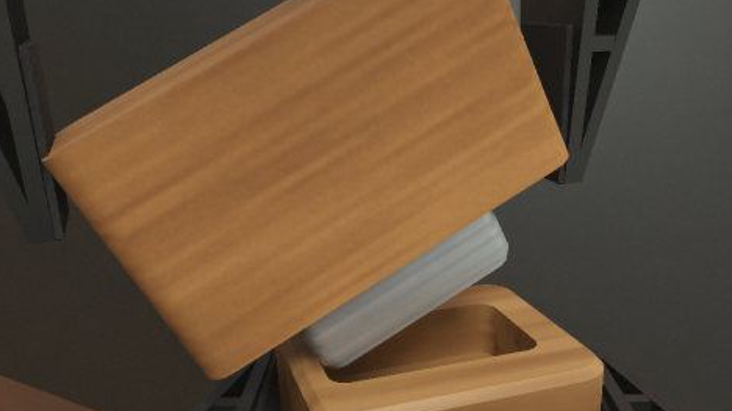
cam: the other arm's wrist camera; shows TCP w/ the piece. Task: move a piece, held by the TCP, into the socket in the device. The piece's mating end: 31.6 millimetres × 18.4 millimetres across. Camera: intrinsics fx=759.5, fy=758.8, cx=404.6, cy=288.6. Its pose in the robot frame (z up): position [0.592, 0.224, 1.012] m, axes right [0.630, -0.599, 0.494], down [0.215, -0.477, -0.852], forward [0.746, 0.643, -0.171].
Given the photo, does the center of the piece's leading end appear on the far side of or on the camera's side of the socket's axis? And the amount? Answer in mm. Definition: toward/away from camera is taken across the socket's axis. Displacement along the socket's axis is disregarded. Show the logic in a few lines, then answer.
Leading end at (403, 293), socket at (419, 339)
Gap along the axis ≈ 6.8 mm
Pushed straight in, it lands at (404, 334)
Its miss has a component of 4.9 px away from the camera
Scale that way ≈ 2.81 px/mm
Offset = 4.9 / 2.81 = 1.7 mm
So: 1.7 mm to the far side

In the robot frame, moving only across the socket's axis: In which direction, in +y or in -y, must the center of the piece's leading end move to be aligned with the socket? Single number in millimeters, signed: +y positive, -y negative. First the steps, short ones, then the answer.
Move right ≈ 2.3 mm, along [0.62, -0.60, 0.51]
Move away from the camera ≈ -1.8 mm, along [0.62, 0.77, 0.16]
y: 2.3 × -0.6 + -1.8 × 0.77 = -2.8 mm
So: -2.8

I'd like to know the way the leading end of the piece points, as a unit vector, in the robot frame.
[0.78, -0.33, -0.53]

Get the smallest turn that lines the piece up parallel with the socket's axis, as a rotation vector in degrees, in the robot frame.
[10, 24, -1]

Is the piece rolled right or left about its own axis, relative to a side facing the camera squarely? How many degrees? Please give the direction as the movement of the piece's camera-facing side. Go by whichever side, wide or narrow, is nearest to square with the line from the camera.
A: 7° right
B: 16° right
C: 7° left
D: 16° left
A

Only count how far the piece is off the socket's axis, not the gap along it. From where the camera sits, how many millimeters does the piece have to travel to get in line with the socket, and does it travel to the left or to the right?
2.3 mm, to the right

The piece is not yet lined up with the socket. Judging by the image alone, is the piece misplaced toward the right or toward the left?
Toward the left

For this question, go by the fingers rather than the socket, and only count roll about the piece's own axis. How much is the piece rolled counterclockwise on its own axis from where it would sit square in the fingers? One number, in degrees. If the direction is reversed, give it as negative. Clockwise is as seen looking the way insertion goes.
-1

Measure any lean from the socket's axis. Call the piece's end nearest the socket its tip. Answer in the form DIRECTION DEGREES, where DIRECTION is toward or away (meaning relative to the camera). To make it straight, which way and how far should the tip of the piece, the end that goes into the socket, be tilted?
toward 9

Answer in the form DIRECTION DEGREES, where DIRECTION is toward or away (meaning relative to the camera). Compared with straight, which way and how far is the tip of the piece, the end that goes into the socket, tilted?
away 9
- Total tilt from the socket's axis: 26°
